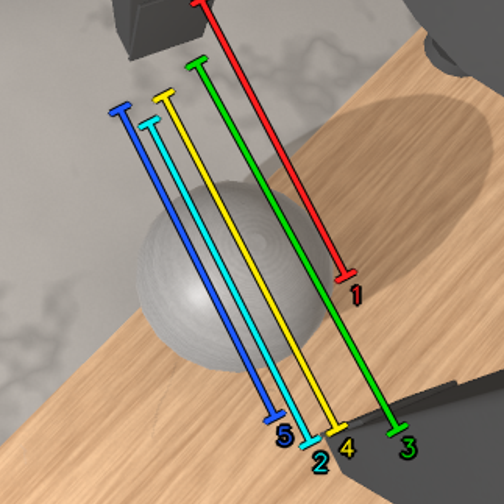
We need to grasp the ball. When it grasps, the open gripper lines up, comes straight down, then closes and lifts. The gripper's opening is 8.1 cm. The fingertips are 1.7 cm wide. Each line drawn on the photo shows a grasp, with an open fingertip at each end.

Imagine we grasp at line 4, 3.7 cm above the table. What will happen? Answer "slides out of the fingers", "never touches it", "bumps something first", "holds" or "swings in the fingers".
slides out of the fingers
